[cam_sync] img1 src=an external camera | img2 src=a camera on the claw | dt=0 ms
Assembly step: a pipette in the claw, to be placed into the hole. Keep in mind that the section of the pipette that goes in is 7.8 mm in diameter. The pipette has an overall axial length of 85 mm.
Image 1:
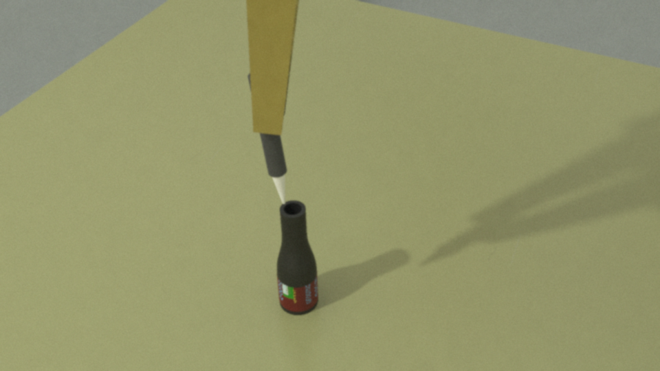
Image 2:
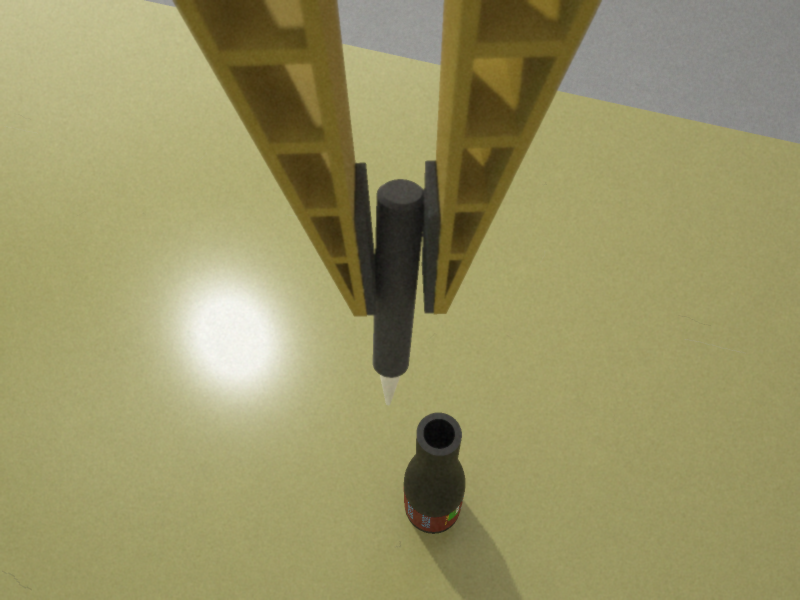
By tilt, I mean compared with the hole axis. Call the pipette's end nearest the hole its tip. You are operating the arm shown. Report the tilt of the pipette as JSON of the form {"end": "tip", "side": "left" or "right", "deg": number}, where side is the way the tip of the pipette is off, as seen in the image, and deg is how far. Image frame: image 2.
{"end": "tip", "side": "left", "deg": 4}

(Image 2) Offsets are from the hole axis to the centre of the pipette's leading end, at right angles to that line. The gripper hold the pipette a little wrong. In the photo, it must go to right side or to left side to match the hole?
Right side

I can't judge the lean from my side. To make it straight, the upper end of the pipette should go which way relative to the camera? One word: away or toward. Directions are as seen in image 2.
toward

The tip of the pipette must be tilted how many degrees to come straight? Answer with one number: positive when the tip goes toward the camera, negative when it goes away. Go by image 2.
-7°

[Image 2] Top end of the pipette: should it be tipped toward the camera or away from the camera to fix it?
toward

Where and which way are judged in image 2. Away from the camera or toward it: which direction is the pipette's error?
Away from the camera.
